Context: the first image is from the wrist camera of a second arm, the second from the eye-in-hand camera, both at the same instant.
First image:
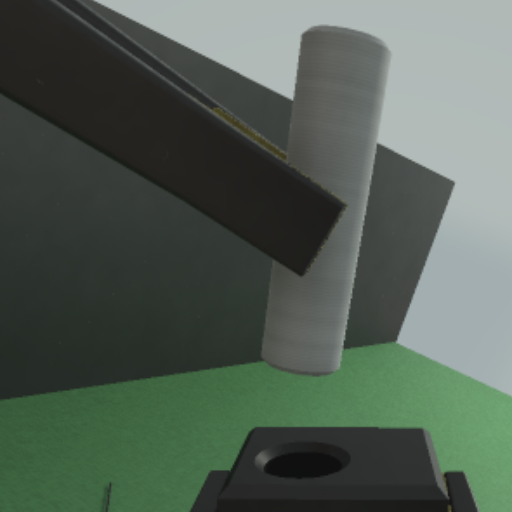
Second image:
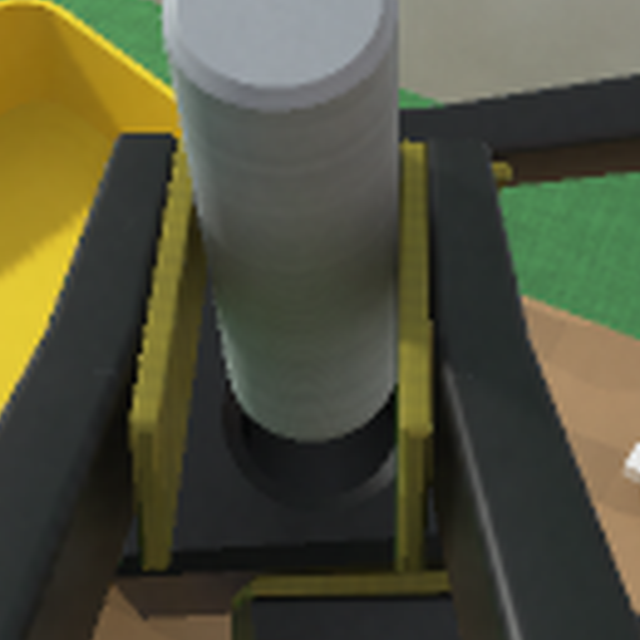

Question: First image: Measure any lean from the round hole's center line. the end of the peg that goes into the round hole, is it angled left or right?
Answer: left

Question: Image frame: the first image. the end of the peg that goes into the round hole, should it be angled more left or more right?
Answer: right
